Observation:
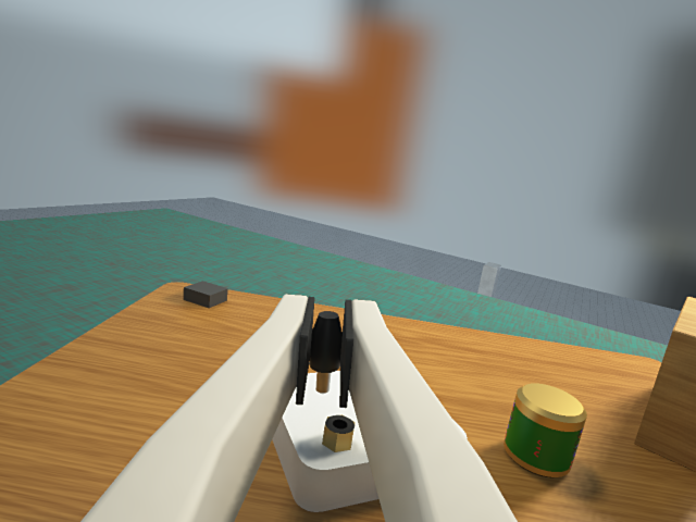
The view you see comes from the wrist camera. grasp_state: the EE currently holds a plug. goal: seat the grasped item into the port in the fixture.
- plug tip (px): [322, 391]
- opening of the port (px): [340, 424]
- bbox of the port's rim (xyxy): [332, 419, 347, 429]
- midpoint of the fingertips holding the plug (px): [327, 326]
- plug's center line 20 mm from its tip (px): [326, 343]
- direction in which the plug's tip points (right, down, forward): [-0.09, 0.96, 0.25]
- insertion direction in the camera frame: [-0.14, 0.96, 0.25]
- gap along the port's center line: 11 mm
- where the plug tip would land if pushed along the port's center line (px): [319, 415]
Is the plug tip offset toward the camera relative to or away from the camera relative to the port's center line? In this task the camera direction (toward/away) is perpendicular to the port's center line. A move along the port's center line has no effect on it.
away
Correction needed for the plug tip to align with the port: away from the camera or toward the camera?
toward
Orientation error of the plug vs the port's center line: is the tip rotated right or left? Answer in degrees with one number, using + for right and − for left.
3
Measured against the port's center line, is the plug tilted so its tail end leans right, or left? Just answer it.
left
